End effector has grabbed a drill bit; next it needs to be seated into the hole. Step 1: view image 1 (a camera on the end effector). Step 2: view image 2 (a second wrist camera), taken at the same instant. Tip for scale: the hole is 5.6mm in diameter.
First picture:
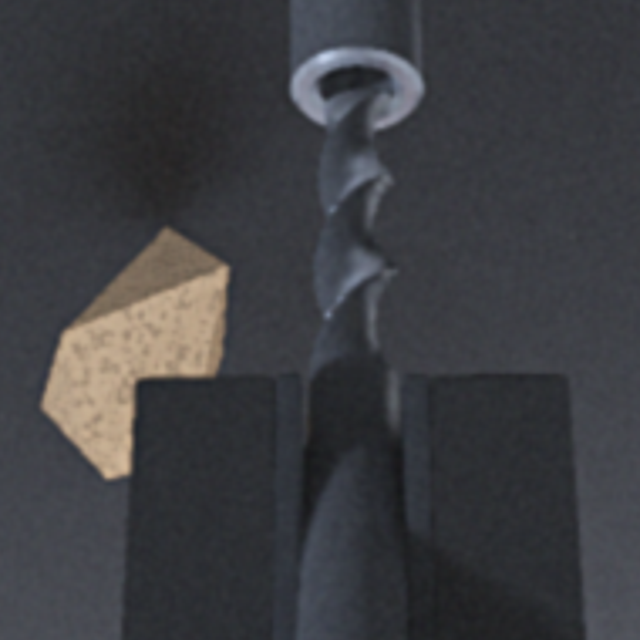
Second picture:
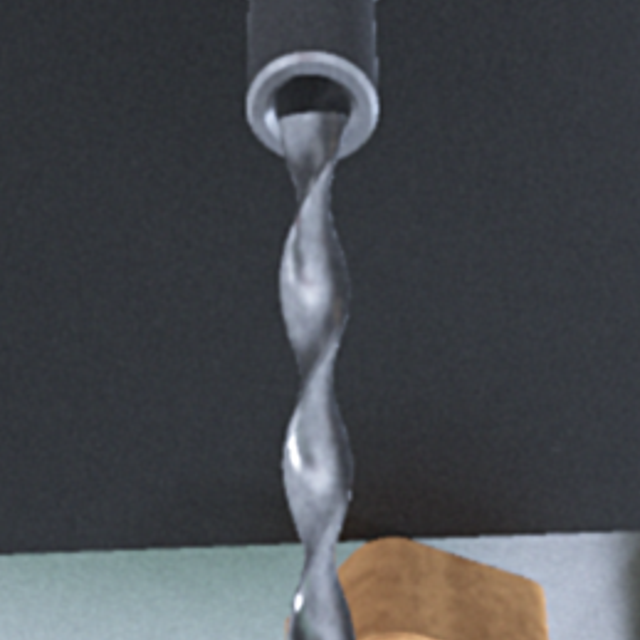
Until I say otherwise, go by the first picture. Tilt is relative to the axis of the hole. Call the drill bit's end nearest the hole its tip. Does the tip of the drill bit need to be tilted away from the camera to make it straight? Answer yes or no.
no

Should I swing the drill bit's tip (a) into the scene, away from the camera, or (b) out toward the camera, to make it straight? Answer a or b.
b
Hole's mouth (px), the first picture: (357, 94)
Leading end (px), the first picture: (357, 104)
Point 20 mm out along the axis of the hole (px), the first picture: (359, 341)
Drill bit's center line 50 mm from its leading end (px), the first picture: (353, 528)
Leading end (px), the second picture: (312, 119)
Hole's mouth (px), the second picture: (312, 114)
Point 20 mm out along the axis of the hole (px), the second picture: (313, 333)
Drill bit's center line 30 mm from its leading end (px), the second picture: (319, 550)
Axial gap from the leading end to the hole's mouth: 0.7 mm
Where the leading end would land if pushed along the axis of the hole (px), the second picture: (312, 112)
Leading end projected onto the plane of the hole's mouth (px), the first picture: (357, 96)

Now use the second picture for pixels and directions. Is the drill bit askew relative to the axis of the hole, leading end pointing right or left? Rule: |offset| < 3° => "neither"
neither
